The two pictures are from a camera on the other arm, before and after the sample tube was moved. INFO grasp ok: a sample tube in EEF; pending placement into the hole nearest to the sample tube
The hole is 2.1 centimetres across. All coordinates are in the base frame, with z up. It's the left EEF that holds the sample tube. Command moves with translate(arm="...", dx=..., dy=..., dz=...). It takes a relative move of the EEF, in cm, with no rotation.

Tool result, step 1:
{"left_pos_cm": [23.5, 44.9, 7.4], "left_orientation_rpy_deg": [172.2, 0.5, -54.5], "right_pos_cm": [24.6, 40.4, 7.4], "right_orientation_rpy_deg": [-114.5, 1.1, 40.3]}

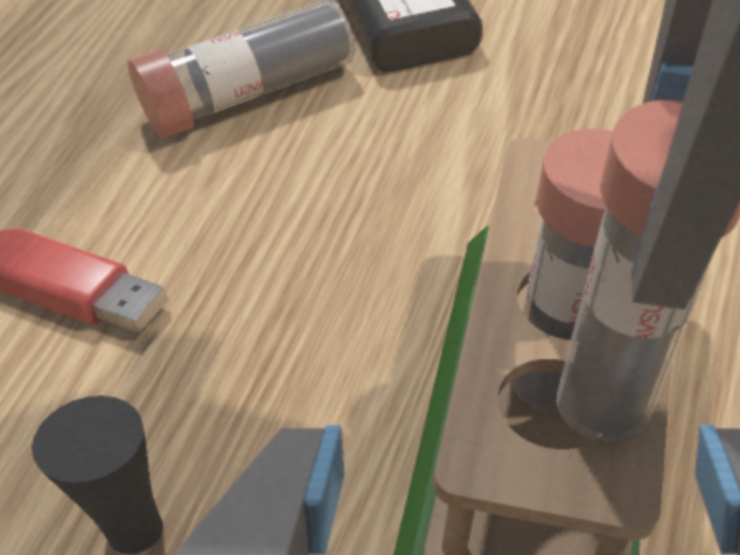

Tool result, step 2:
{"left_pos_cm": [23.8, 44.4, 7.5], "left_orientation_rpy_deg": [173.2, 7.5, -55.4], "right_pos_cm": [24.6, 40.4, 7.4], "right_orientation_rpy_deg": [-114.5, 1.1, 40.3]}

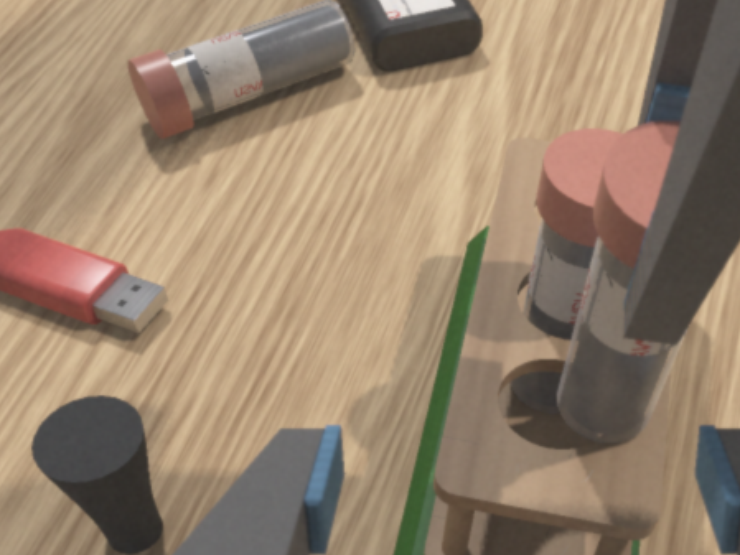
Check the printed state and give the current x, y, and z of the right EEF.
[24.6, 40.4, 7.4]
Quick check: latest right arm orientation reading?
[-114.5, 1.1, 40.3]
